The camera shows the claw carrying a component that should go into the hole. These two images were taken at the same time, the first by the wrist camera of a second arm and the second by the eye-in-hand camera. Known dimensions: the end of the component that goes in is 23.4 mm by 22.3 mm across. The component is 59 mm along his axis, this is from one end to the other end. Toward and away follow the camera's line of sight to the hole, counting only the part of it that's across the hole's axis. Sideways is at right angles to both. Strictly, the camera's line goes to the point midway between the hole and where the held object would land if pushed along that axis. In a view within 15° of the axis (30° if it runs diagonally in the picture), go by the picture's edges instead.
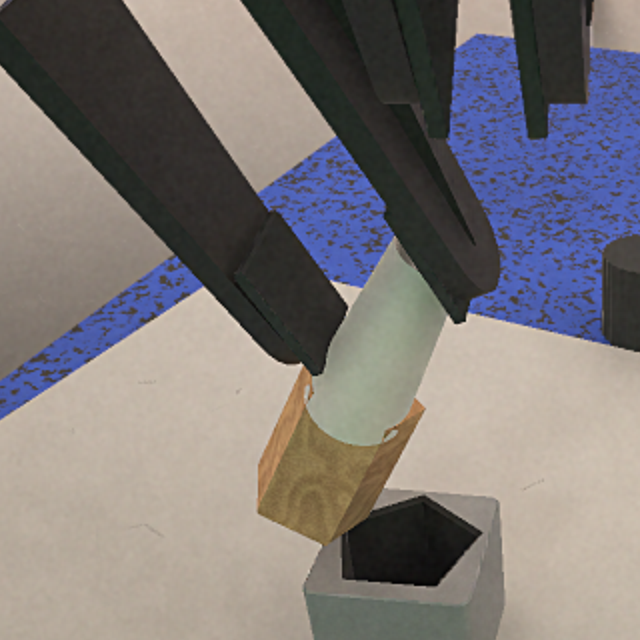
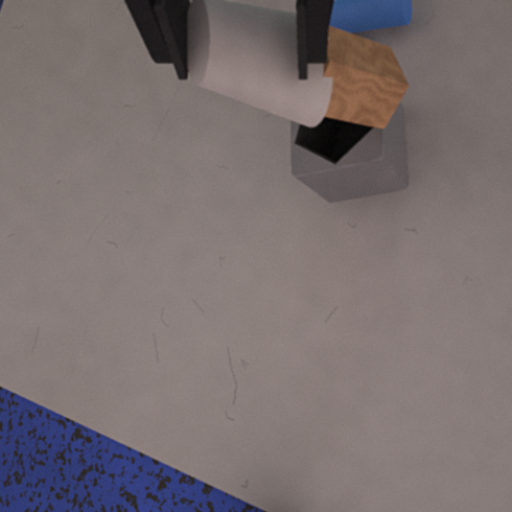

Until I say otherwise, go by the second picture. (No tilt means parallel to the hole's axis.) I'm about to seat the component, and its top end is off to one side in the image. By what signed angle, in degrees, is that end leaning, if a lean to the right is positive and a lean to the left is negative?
-28°
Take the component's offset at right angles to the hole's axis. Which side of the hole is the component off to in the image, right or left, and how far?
Right, 17 mm
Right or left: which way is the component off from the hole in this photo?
It's off to the right.
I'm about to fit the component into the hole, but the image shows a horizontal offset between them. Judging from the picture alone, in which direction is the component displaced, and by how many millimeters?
Right, 17 mm.
